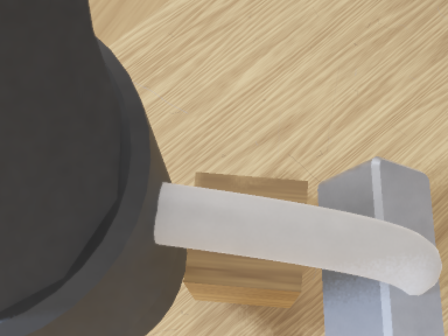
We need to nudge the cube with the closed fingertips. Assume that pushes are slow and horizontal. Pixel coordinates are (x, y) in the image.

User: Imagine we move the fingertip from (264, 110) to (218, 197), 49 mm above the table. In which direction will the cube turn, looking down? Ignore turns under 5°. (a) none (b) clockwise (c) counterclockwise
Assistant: c
